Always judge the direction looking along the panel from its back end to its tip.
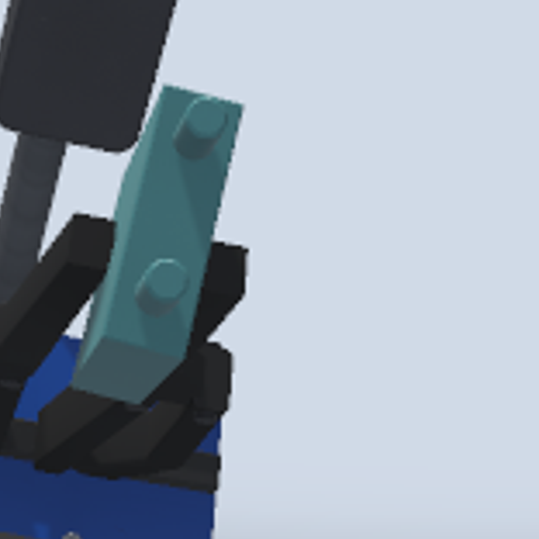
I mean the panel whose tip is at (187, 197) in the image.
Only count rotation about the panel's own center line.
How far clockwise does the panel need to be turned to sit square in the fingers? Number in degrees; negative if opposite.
5
